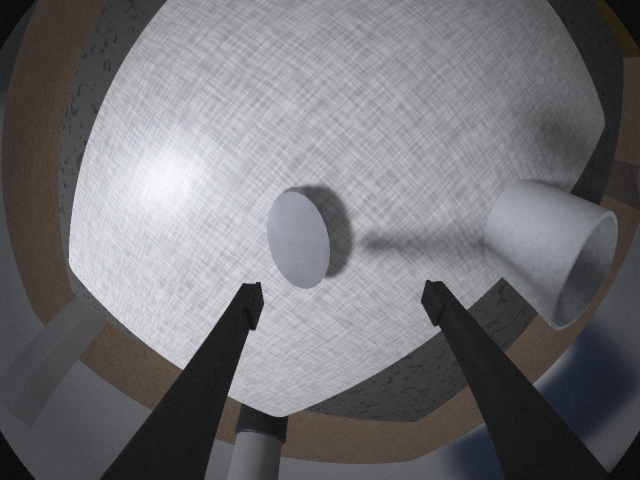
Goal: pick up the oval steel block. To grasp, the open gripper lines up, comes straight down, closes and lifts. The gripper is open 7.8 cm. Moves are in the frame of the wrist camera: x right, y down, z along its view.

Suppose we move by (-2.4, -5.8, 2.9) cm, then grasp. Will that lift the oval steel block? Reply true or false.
false

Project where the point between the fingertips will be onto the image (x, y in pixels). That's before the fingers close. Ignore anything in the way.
(298, 184)

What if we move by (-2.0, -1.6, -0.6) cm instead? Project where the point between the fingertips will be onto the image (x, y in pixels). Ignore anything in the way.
(300, 260)

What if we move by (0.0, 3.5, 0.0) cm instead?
(343, 359)

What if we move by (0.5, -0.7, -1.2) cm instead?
(359, 283)

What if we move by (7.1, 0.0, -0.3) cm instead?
(474, 287)

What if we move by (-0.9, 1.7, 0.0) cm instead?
(325, 328)

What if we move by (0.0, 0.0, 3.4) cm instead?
(339, 281)

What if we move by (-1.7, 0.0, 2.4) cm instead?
(311, 284)
